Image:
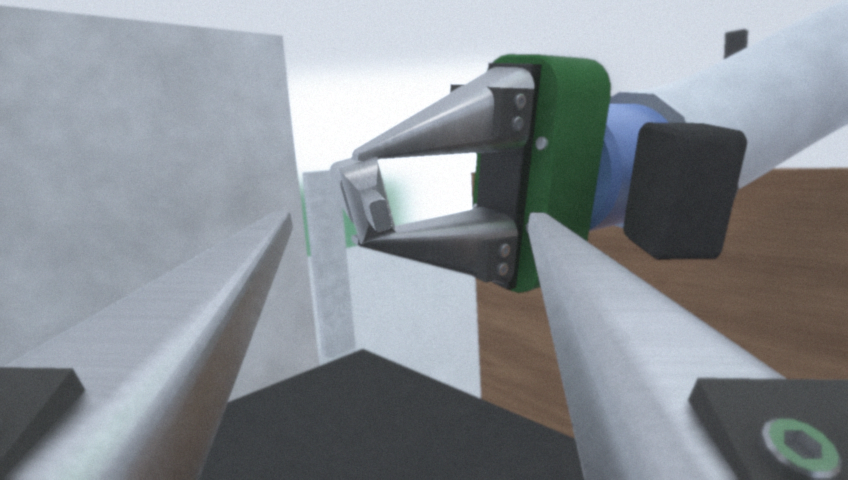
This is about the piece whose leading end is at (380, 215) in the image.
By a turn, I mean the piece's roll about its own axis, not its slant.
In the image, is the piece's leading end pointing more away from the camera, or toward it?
Toward
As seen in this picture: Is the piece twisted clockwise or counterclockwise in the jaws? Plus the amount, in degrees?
15 degrees counterclockwise
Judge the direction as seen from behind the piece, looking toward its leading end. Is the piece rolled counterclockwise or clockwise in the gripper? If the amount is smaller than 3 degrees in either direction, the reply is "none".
Clockwise
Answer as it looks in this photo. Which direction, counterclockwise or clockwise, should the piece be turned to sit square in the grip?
Clockwise
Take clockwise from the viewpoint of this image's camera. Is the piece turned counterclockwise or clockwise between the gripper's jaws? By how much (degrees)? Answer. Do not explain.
15 degrees counterclockwise
